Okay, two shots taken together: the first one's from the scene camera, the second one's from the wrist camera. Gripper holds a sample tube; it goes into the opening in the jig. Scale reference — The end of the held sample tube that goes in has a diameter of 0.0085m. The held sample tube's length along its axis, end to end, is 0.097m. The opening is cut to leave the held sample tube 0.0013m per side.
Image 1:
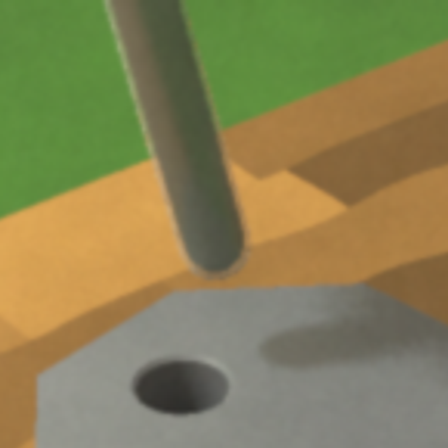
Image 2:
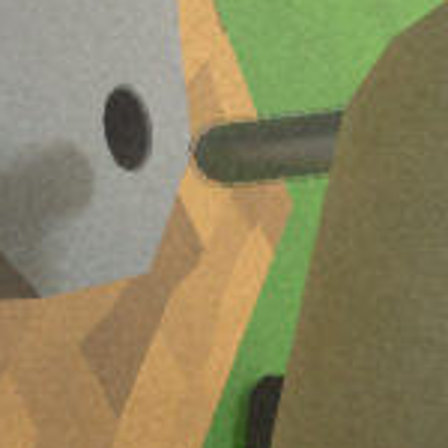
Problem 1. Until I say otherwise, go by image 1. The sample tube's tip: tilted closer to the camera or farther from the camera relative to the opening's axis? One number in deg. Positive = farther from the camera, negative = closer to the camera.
-1
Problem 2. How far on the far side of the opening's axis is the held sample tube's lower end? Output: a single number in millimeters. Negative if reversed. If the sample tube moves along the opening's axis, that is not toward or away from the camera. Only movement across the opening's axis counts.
5.2
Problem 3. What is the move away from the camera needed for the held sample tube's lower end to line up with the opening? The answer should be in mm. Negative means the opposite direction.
-5.2
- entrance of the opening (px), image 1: (182, 384)
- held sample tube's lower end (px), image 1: (223, 272)
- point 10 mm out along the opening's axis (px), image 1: (178, 313)
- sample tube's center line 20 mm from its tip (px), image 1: (180, 125)
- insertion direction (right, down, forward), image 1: [0.00, 0.74, 0.68]
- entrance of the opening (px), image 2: (129, 128)
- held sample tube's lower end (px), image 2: (189, 157)
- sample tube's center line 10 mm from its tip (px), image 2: (268, 149)
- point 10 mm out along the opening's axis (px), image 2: (192, 118)
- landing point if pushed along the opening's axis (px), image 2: (111, 168)
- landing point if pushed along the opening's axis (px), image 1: (227, 356)
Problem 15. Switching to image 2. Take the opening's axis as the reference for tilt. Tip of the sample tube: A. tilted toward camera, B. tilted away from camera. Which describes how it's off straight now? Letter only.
A
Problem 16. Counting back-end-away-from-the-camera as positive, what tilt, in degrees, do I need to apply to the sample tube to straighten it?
-12 degrees
